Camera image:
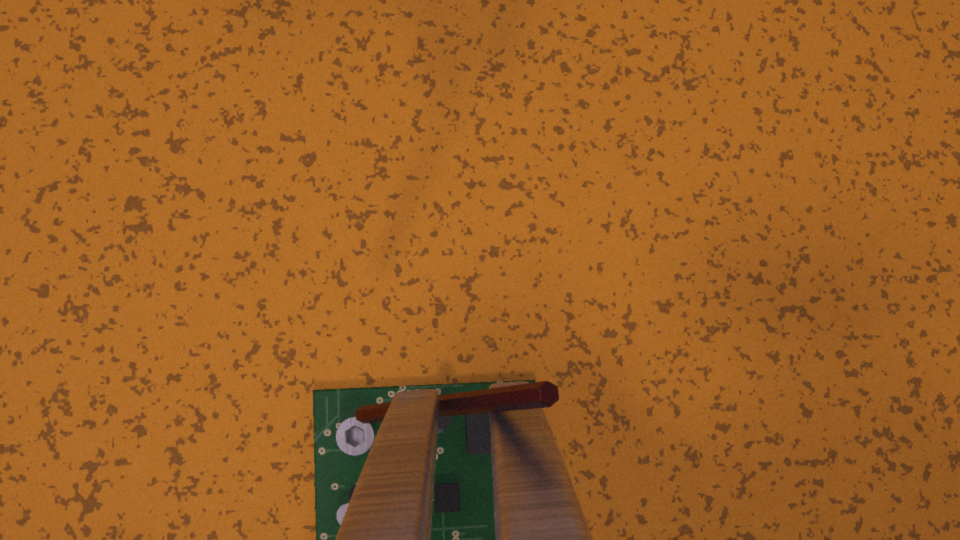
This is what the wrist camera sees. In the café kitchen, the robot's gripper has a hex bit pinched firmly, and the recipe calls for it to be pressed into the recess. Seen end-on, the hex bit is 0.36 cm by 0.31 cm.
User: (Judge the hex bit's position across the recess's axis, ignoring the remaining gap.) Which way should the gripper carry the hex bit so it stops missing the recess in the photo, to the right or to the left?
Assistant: It should carry it to the left.
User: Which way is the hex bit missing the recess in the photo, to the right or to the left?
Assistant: It's missing it to the right.
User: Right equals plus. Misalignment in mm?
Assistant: 1.7 mm
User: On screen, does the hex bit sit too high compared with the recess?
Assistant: Yes
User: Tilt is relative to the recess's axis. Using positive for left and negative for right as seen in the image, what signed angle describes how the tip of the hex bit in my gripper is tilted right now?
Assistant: 21°
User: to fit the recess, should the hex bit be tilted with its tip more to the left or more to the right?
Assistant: right
